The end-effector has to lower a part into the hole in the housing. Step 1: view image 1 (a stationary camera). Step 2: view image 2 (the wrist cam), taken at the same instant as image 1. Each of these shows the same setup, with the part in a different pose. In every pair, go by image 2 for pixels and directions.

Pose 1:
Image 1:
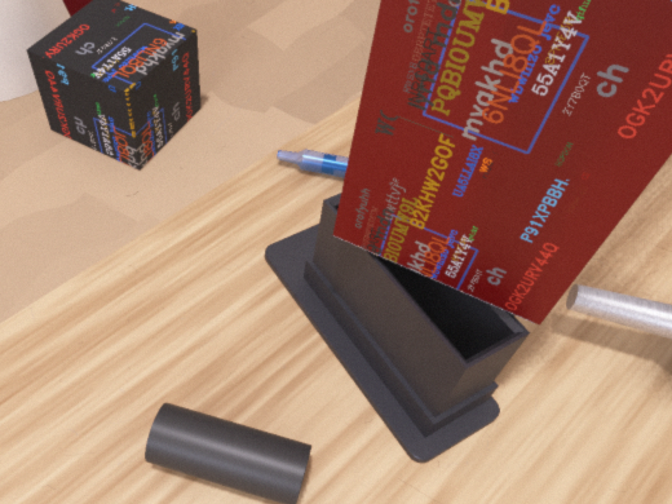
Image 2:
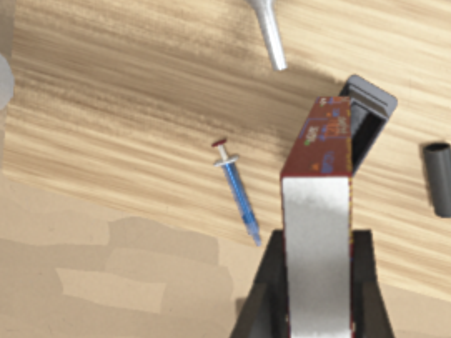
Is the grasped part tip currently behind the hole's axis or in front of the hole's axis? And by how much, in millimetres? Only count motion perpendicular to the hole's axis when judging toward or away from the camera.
In front, 5.8 mm
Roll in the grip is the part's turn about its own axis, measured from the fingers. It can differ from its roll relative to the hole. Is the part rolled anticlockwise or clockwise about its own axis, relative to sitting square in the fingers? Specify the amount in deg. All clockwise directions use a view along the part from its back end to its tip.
0°
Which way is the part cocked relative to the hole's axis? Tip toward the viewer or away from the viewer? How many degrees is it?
0°
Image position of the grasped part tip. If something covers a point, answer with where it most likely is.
(334,153)
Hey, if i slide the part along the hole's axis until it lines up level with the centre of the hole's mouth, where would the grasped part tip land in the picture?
(334,152)

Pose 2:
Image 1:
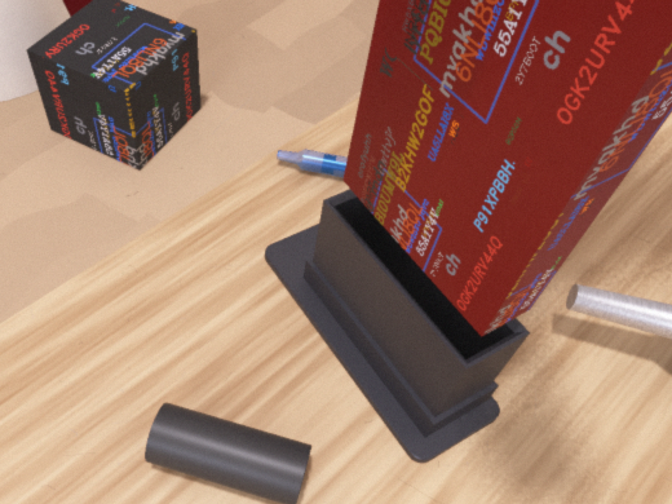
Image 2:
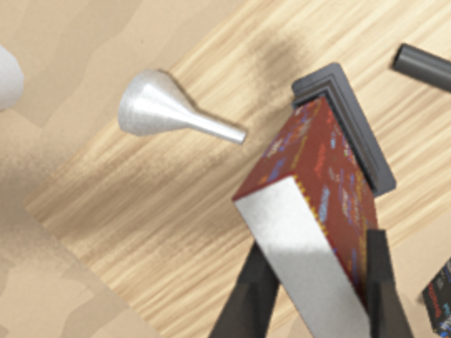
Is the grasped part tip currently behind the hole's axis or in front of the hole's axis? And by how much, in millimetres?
In front, 0.2 mm
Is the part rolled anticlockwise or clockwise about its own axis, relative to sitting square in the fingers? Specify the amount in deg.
Anticlockwise, 25°
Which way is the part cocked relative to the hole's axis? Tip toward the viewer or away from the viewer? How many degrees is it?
0°
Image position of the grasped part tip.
(335,153)
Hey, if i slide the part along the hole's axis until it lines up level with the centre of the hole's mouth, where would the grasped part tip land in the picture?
(336,148)
